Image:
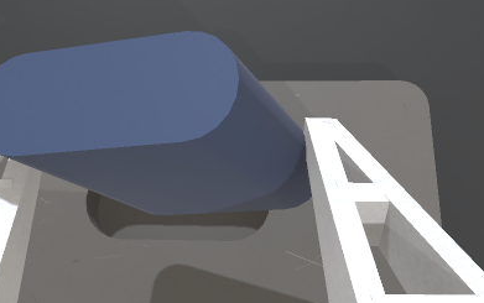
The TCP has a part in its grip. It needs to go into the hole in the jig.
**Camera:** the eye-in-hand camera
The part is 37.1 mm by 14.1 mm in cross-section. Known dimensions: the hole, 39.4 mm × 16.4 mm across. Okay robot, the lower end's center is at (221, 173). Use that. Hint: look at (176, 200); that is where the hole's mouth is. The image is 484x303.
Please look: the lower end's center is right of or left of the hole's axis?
Right

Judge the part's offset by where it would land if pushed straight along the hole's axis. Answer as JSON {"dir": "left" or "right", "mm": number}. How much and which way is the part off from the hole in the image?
{"dir": "right", "mm": 11}

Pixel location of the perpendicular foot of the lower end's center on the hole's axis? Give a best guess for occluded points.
(161, 175)

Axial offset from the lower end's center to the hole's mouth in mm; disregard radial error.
Hard to tell from nearly end-on: probably 21 to 38 mm. A look from the side would settle it.

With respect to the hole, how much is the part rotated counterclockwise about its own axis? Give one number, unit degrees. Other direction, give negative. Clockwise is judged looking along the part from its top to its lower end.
1

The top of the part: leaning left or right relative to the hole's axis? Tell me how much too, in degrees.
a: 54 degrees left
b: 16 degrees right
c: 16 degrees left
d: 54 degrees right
c

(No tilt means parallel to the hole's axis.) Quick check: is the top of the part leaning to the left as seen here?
Yes.

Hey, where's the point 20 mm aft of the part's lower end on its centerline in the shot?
(180, 146)

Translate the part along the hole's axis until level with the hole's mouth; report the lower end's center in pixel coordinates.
(228, 198)

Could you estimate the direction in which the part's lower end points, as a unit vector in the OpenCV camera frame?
[0.36, 0.38, 0.85]
